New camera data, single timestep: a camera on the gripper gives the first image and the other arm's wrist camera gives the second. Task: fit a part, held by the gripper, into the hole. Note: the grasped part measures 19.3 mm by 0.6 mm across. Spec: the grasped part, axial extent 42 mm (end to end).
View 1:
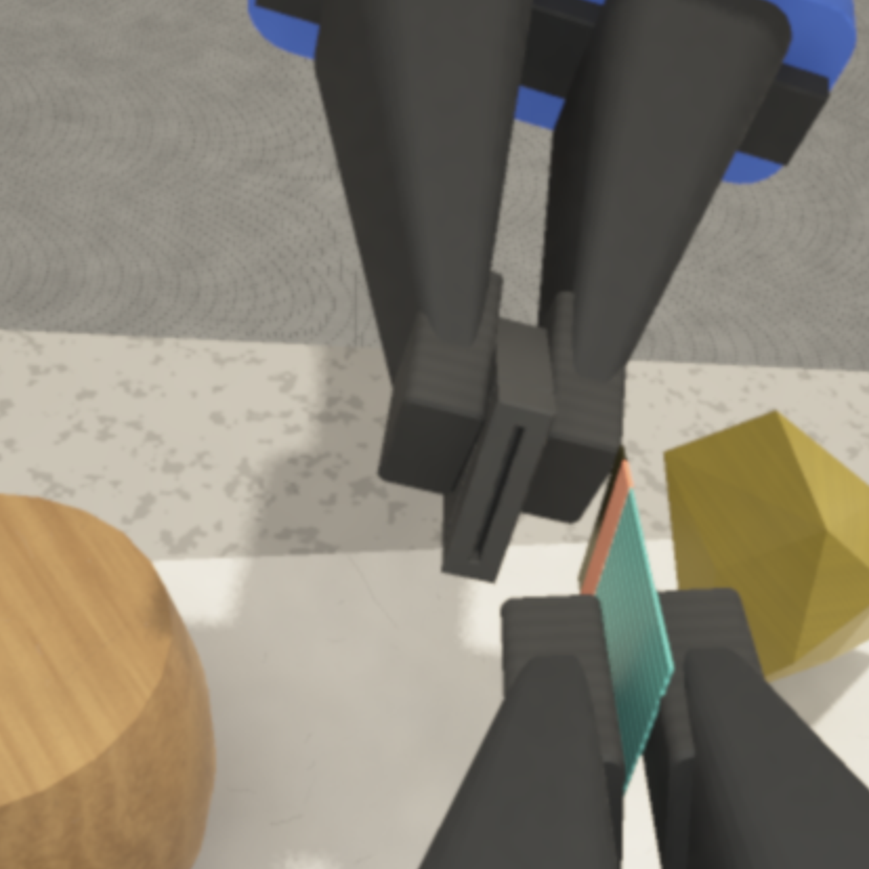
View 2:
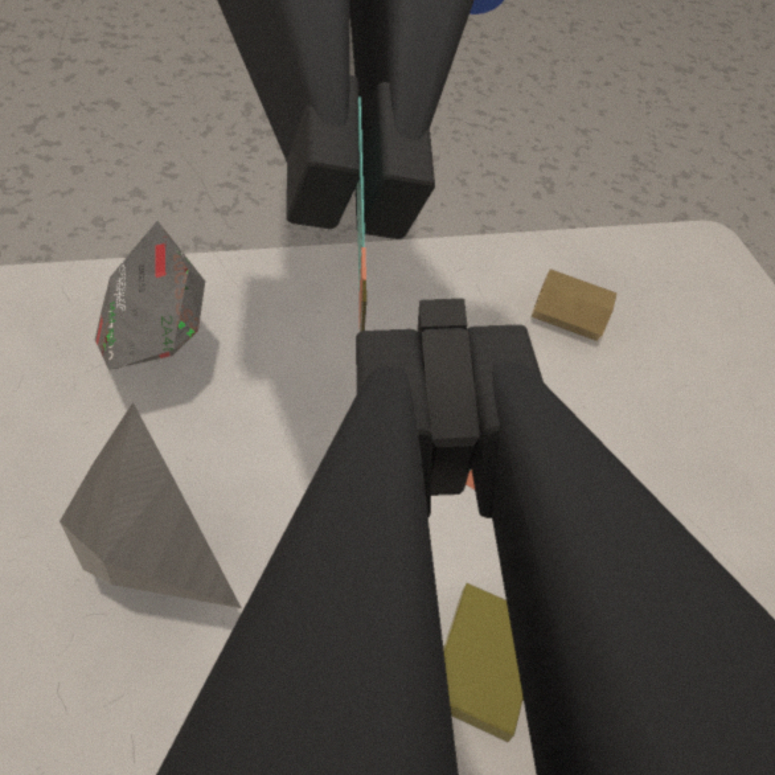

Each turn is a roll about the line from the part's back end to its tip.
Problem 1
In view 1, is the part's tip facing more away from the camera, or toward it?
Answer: away
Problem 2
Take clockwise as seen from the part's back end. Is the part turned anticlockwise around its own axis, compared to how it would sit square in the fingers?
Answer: no
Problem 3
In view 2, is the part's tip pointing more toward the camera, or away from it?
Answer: toward
